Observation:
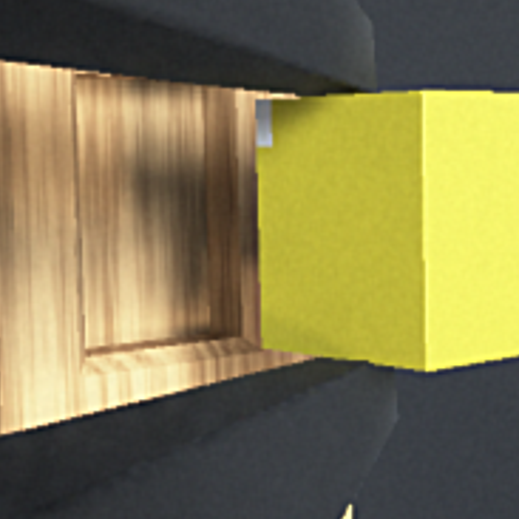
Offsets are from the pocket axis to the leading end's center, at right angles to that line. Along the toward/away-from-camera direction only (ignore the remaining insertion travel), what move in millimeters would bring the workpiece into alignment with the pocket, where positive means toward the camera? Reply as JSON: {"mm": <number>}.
{"mm": -1.8}
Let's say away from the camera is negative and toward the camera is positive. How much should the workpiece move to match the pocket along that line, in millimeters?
-1.8 mm
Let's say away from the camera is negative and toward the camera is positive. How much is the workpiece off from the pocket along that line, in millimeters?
+1.8 mm
